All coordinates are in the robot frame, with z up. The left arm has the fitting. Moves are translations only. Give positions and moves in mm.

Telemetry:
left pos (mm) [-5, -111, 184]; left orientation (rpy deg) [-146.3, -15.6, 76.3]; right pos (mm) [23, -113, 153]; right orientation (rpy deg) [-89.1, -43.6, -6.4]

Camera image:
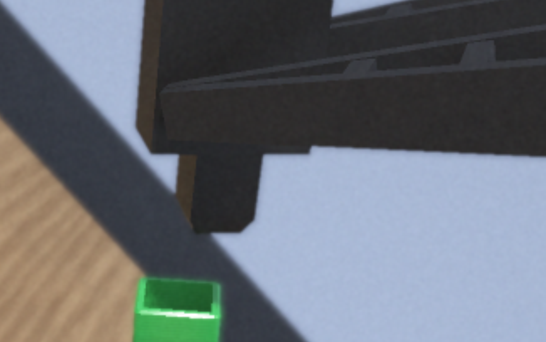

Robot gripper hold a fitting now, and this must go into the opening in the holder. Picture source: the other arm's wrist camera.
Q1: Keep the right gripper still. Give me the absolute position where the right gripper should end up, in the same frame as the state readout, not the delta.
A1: [23, -113, 153]
